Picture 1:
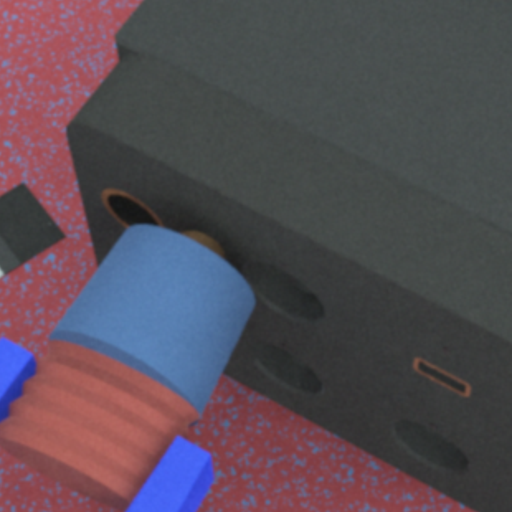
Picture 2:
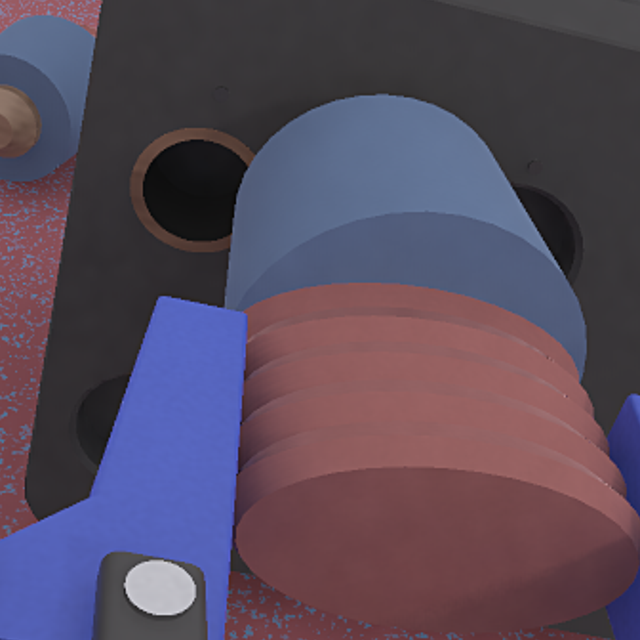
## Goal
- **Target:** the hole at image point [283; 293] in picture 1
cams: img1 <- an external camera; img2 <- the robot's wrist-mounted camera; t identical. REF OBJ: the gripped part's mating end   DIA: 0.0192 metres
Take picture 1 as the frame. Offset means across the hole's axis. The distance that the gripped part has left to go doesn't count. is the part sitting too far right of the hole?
no
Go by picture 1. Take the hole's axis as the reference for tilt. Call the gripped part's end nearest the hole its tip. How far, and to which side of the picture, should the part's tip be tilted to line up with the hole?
4° to the right
